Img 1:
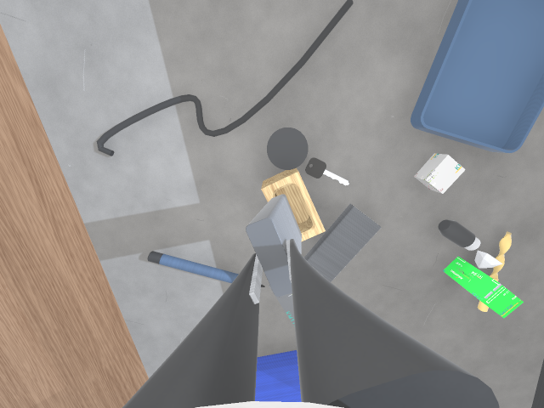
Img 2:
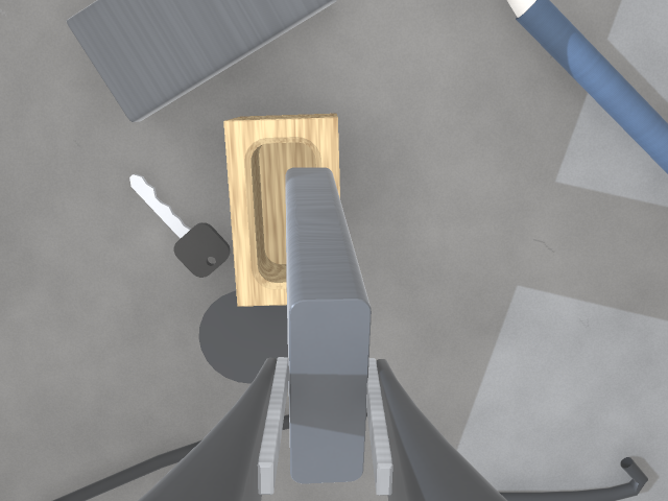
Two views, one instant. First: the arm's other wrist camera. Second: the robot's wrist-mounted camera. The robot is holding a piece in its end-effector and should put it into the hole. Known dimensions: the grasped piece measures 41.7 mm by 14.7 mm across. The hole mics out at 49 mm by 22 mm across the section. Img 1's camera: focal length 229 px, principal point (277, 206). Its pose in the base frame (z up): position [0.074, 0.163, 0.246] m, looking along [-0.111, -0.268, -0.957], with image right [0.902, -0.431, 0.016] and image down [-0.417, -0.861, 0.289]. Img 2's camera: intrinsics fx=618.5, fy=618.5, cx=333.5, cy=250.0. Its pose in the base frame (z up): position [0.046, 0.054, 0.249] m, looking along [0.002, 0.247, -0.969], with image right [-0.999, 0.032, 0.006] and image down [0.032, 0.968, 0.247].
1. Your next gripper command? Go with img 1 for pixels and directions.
Swing the piece's back end 6 deg to the right and 8 deg away from the viewer, pivoting on its tip. Twist it 3 deg anticlockwise, as seen from its back end. Shift the piece 8.7 mm to the right. Then push it straight in.
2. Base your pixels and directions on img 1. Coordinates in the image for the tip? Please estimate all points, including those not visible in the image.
(286, 217)
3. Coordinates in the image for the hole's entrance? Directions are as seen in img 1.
(294, 210)
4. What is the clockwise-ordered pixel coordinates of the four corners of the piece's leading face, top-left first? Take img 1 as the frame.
(269, 199), (284, 193), (302, 236), (287, 241)
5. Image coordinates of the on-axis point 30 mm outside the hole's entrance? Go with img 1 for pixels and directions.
(297, 222)
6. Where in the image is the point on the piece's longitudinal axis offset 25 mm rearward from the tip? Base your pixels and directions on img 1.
(283, 225)
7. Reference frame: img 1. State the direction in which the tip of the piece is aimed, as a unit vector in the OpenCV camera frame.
[0.11, -0.18, 0.98]
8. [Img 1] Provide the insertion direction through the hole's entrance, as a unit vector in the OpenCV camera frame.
[-0.02, -0.29, 0.96]
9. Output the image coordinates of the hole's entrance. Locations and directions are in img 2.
(285, 215)
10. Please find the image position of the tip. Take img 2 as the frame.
(309, 230)
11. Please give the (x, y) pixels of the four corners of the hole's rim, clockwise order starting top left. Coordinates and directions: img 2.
(248, 144), (314, 142), (320, 283), (258, 285)
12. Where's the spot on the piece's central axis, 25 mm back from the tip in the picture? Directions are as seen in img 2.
(312, 262)
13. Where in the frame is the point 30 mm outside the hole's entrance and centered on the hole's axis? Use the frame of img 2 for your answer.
(278, 235)
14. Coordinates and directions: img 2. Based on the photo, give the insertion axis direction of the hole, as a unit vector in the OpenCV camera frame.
[-0.01, -0.25, 0.97]
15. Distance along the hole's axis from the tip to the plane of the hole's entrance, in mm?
14.8 mm
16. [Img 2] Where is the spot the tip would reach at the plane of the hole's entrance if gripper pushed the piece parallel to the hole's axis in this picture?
(310, 221)
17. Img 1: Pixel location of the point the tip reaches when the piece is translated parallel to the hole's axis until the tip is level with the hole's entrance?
(285, 212)
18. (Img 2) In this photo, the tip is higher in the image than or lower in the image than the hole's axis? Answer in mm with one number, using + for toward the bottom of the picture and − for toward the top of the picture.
+2.0
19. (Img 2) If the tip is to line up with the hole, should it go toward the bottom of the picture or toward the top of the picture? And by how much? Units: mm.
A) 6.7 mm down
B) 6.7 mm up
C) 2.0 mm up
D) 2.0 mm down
C
